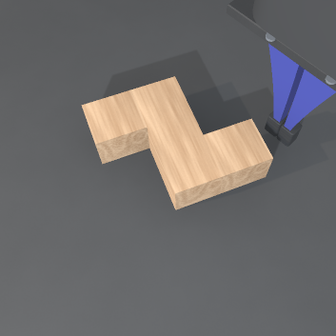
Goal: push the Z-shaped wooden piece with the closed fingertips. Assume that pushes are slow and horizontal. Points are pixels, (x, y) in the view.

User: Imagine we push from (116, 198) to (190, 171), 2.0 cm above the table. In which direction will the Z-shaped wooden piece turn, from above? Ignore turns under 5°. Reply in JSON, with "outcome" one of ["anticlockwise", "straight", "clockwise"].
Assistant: {"outcome": "anticlockwise"}
